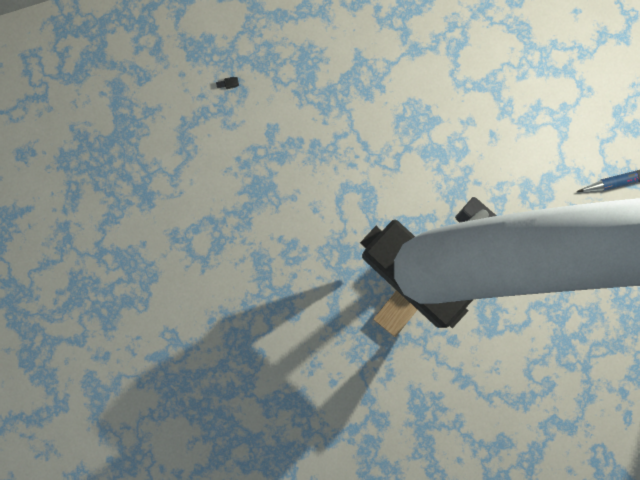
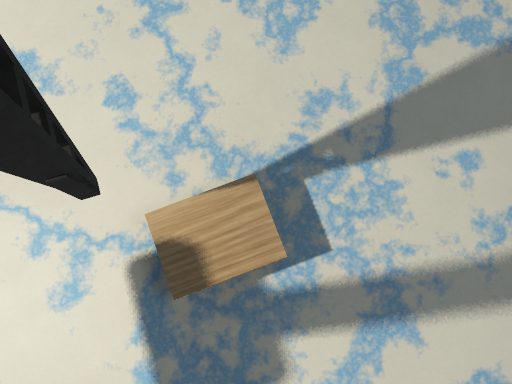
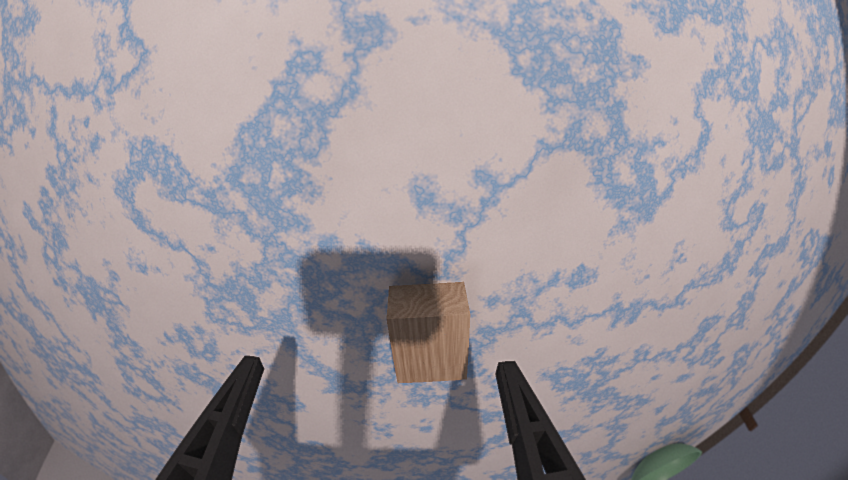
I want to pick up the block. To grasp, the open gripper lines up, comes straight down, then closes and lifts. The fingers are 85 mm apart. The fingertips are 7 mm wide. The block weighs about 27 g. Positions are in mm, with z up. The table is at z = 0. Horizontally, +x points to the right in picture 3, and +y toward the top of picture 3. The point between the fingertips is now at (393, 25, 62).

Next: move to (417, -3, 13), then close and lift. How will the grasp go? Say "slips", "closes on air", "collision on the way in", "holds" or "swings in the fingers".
holds

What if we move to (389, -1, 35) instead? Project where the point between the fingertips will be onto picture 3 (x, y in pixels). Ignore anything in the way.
(376, 357)

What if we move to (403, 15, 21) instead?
(406, 312)

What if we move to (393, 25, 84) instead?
(371, 423)

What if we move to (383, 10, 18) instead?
(365, 314)
